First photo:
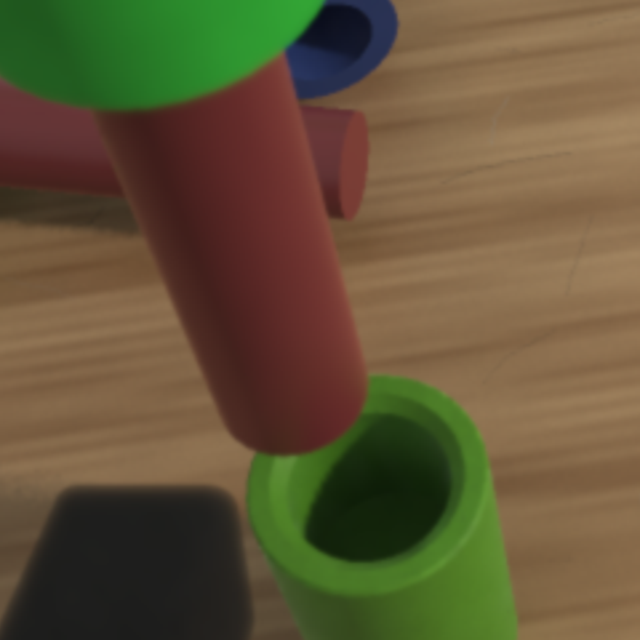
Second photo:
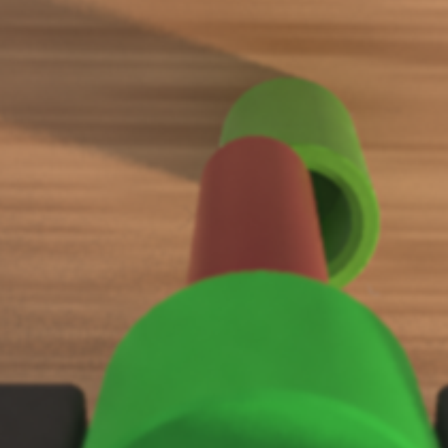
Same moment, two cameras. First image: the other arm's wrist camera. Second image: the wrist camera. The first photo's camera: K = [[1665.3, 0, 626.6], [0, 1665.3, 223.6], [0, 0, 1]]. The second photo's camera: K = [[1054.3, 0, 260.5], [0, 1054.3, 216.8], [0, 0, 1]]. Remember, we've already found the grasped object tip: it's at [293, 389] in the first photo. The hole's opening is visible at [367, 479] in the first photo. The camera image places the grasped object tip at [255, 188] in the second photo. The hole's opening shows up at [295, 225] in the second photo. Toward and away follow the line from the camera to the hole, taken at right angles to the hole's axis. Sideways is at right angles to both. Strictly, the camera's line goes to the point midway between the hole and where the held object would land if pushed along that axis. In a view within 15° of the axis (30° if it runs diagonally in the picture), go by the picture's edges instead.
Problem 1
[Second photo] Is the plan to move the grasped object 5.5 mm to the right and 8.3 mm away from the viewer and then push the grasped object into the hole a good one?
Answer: Yes. It's already straight, so go ahead.
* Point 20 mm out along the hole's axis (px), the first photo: [337, 384]
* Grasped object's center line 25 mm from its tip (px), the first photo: [246, 251]
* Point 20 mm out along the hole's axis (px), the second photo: [300, 279]
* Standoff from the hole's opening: 6.9 mm
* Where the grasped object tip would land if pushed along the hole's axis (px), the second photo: [255, 173]
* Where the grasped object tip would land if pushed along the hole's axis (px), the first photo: [304, 420]
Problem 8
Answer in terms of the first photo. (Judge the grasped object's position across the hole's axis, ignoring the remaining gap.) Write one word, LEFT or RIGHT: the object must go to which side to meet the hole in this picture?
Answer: RIGHT
